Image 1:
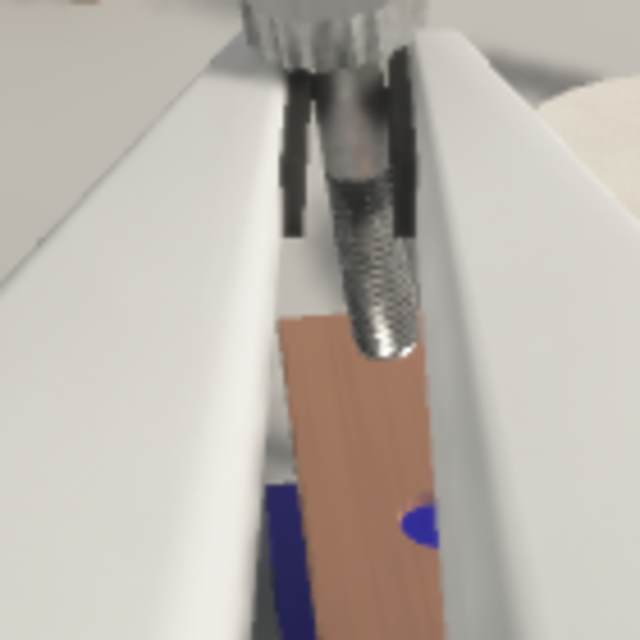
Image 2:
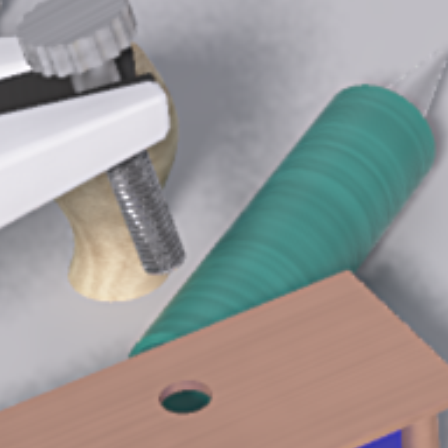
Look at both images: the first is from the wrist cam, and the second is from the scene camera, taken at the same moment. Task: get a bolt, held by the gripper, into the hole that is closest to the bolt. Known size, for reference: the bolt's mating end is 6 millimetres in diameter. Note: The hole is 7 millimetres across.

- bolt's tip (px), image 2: (165, 262)
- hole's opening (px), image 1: (437, 518)
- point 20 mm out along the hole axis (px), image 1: (441, 327)
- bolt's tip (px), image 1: (386, 336)
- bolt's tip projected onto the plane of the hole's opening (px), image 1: (384, 512)
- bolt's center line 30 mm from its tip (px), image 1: (342, 54)
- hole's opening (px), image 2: (185, 397)
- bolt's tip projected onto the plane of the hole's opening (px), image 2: (178, 375)
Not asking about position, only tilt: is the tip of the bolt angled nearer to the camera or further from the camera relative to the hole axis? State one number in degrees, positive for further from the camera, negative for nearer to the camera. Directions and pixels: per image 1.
+11
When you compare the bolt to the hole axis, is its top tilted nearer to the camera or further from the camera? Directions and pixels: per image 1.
nearer
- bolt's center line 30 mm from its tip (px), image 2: (91, 68)
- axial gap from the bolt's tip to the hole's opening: 18.5 mm
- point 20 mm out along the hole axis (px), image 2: (171, 274)
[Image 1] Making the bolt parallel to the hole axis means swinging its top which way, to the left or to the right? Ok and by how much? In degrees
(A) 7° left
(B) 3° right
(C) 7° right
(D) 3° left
C
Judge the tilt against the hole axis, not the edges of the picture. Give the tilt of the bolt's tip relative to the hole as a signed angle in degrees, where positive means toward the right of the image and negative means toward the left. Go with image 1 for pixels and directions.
+7°
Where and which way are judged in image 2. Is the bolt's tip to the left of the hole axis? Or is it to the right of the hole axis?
left
